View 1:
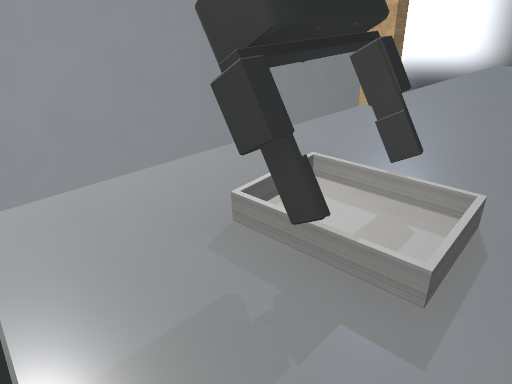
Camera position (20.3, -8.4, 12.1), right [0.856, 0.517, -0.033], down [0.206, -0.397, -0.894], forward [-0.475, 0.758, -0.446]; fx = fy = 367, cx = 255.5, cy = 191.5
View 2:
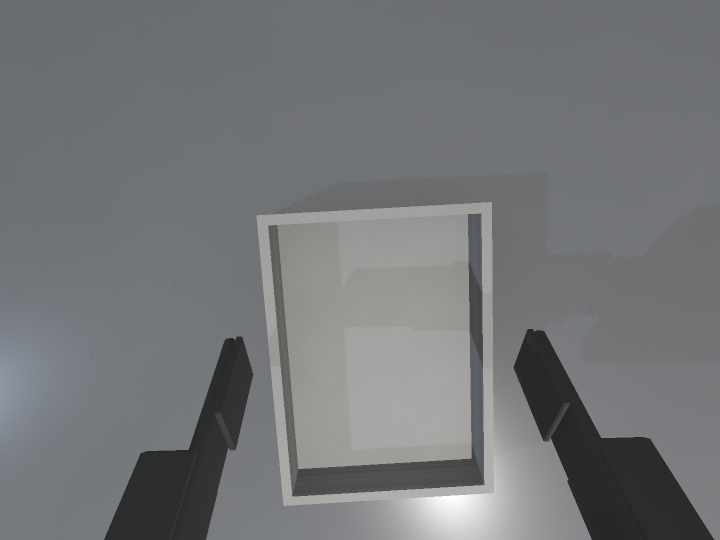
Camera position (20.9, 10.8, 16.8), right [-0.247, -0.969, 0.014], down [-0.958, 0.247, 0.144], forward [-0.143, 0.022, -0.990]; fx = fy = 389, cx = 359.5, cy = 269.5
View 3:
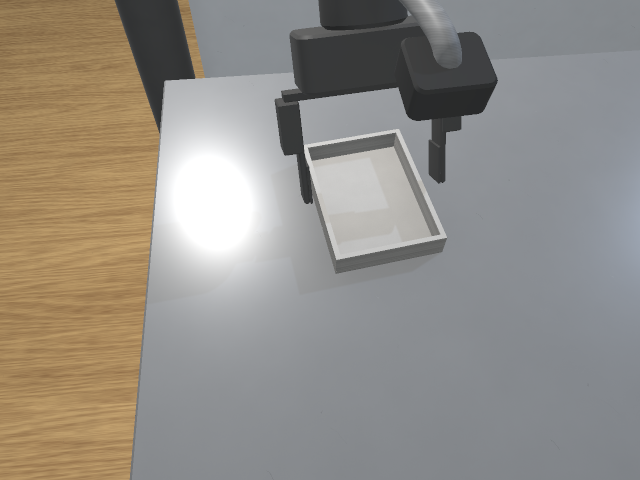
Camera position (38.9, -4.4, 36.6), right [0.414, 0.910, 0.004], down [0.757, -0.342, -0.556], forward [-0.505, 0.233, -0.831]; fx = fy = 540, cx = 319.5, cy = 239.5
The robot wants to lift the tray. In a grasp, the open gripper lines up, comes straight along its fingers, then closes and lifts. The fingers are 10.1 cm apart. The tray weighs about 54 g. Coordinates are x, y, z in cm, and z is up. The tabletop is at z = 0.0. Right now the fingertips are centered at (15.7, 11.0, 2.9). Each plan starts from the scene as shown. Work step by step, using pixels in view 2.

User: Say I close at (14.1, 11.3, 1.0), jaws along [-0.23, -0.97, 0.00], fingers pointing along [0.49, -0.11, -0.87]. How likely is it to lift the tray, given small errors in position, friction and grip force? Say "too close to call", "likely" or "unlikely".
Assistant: Open fingertips: (263, 374) and (499, 368)
Their height above the table: 1.0 cm
Way in: clear.
The fingers overlap it by 1.8 cm from their tips.
Width at the pads: 8.9 cm
Once gripped, the pads press on it head-on.
Weight: about 54 g
Center of mass: (379, 349)
The pads can hold that.
Answer: likely

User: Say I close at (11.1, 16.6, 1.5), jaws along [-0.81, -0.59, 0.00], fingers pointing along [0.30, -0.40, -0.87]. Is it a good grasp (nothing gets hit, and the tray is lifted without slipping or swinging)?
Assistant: Open fingertips: (184, 401) and (372, 537)
Their height above the table: 1.5 cm
Way in: clear.
The fingers overlap it by 0.9 cm from their tips.
They meet a corner or a slope.
That's too steep for friction to hold.
Answer: No

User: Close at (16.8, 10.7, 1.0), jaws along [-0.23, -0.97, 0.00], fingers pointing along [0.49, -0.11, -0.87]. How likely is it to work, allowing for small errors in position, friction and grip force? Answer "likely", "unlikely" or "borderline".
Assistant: Open fingertips: (259, 313) and (501, 307)
Their height above the table: 1.0 cm
Way in: clear.
The fingers overlap it by 1.8 cm from their tips.
Width at the pads: 8.8 cm
Once gripped, the pads press on it head-on.
Weight: about 54 g
Center of mass: (379, 349)
The pads can hold that.
Answer: likely

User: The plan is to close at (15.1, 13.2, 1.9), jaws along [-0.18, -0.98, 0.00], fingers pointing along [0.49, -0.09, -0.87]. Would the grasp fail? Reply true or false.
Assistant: Open fingertips: (207, 377) and (458, 359)
Their height above the table: 1.9 cm
Way in: clear.
The fingers overlap it by 0.8 cm from their tips.
Width at the pads: 0.4 cm
Once gripped, the pads press on it head-on.
Weight: about 54 g
Center of mass: (379, 349)
The pads can hold that.
Answer: false

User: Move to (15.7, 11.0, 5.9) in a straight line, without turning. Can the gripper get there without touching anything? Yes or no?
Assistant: Path of the gripper's tip: (384, 352) to (392, 387)
Height above the table: 2.9 cm to 5.9 cm
Nothing is in the way.
Answer: Yes

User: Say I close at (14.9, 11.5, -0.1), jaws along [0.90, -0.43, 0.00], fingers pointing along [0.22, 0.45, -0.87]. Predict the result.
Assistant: Open fingertips: (350, 448) and (394, 238)
Their height above the table: -0.1 cm
Way in: a finger hits the tray at (407, 493).
Answer: A finger hits the tray on the way in.
